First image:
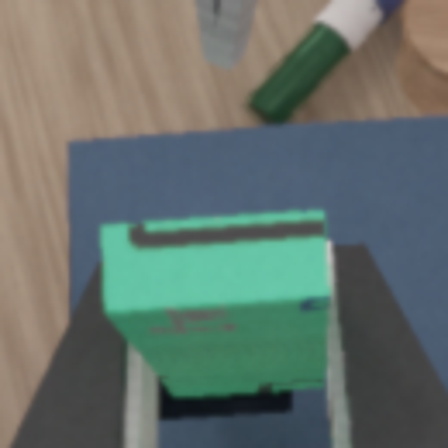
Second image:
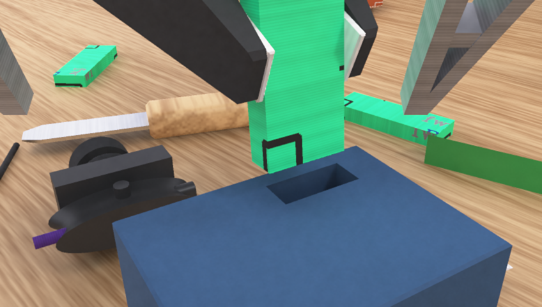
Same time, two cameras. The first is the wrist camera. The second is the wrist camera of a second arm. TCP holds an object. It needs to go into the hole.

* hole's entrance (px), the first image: [217, 386]
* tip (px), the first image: [247, 363]
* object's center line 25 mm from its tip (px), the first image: [236, 327]
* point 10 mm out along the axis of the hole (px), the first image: [211, 367]
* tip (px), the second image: [298, 156]
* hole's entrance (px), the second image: [312, 182]
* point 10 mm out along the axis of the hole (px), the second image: [314, 143]
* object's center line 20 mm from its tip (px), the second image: [295, 65]
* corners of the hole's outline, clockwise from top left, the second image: [265, 186], [336, 163], [359, 178], [285, 204]
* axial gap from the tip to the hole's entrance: 8 mm
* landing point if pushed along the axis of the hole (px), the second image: [298, 189]
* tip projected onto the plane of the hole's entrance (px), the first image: [250, 378]

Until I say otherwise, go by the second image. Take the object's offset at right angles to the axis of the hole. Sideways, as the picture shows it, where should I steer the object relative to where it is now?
Further right

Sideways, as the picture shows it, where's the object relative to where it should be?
Too far left

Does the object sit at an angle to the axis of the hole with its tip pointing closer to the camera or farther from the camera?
closer

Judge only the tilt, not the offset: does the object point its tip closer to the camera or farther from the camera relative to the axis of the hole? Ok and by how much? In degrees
5° closer

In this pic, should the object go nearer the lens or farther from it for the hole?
Farther

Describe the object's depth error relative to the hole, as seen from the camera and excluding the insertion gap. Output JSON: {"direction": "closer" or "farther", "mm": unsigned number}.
{"direction": "closer", "mm": 3}

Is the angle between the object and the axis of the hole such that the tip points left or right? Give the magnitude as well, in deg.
3° right
